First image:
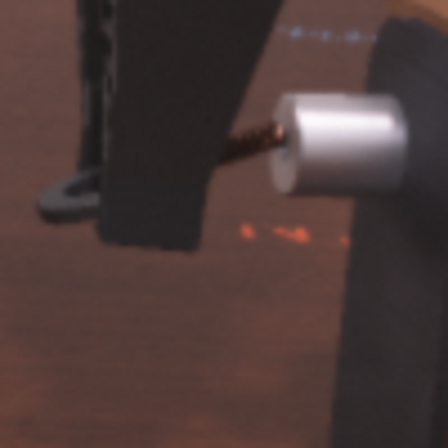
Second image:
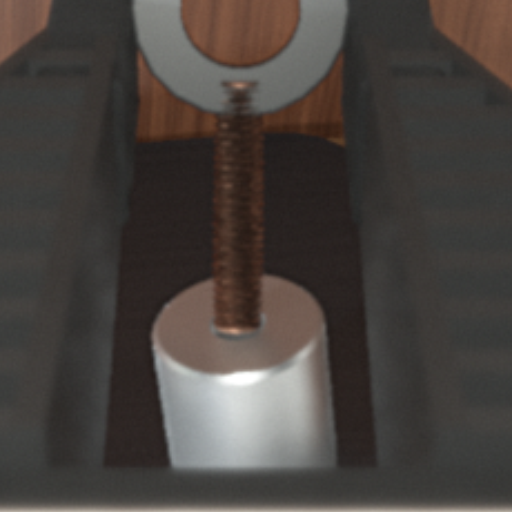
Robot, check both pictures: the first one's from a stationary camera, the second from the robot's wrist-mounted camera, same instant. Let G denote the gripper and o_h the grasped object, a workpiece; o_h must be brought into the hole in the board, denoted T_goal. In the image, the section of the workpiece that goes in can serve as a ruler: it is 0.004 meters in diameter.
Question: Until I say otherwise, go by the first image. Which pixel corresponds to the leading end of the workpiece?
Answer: x=279, y=134

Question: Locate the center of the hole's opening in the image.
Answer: x=284, y=145

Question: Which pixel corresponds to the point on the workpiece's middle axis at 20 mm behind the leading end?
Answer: x=135, y=179

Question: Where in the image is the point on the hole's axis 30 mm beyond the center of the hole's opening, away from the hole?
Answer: x=62, y=138

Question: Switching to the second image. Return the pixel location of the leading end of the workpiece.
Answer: x=237, y=326

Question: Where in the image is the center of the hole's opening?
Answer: x=237, y=322

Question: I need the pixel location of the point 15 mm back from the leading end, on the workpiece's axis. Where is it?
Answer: x=239, y=137

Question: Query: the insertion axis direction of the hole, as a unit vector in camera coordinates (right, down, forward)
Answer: [0.10, 0.89, 0.45]

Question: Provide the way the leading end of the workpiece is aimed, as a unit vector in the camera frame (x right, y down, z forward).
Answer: [-0.01, 0.99, 0.10]

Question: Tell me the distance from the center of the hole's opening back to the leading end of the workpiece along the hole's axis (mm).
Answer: 0.8

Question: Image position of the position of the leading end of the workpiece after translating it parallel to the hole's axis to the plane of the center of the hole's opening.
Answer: x=238, y=334

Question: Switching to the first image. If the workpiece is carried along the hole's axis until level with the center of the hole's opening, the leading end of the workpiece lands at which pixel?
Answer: x=285, y=134

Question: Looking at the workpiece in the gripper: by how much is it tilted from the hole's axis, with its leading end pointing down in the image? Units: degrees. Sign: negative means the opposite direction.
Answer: -19

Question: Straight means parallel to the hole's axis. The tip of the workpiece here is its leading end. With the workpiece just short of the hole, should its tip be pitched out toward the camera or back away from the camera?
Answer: Back away from the camera

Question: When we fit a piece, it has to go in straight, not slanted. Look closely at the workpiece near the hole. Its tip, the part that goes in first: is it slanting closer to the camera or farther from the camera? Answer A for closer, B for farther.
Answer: A

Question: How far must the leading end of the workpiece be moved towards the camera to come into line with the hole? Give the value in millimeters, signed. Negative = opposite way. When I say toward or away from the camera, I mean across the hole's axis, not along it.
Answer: -0.2

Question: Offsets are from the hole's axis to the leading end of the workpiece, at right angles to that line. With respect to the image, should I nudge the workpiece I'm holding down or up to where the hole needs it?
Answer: down

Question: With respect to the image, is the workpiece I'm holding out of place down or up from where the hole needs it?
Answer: up
